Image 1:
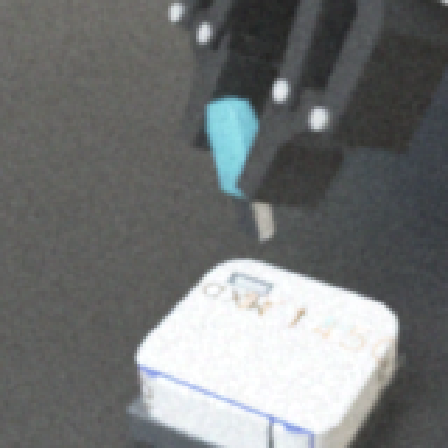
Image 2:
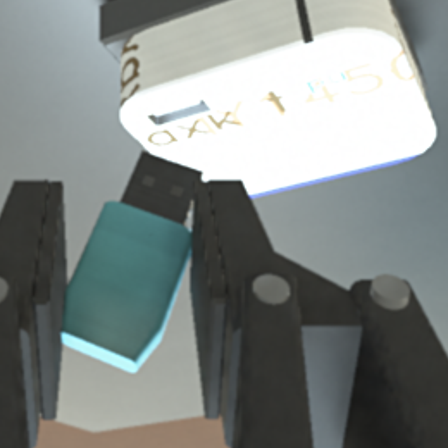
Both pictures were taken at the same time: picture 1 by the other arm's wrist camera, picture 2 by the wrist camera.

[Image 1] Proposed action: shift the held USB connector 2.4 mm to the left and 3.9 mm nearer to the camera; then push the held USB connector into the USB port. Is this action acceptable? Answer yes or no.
No. Tilt the held USB connector's rear end 10.6° to the right and 19.3° nearer to the camera, pivoting on its tip. Roll it 28.6° anticlockwise, as seen from its rear end. Then make that move, and slide it straight in.
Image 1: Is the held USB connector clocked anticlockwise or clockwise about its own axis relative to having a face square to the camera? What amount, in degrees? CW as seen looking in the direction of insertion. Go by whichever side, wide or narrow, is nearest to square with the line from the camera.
Anticlockwise, 25.9°
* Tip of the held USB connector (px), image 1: [257, 233]
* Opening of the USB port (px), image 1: [250, 283]
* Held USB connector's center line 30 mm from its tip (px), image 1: [232, 123]
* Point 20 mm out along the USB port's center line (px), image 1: [247, 223]
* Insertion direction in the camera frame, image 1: [-0.03, 0.76, 0.65]
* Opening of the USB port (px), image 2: [178, 112]
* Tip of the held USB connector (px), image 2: [172, 165]
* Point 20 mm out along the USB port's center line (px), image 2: [184, 206]
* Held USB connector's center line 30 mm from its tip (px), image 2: [110, 321]
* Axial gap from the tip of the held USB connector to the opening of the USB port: 14.0 mm
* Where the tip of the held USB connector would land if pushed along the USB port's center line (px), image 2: [169, 101]
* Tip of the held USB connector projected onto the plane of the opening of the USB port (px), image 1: [258, 274]
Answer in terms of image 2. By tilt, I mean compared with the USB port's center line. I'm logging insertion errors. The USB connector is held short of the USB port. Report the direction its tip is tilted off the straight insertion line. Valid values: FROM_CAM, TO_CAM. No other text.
FROM_CAM
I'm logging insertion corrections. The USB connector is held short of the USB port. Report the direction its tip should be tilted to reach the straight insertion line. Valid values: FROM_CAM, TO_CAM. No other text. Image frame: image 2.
TO_CAM
